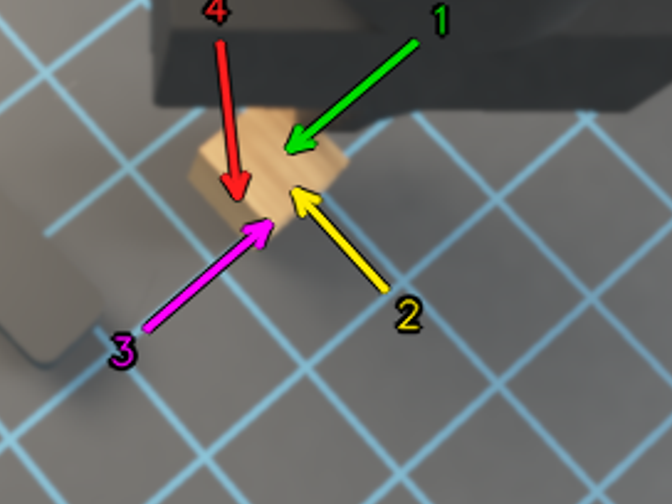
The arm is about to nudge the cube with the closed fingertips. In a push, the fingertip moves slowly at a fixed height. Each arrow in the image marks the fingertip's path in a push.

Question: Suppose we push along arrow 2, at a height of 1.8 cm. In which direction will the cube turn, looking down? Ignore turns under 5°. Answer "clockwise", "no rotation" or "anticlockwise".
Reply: no rotation
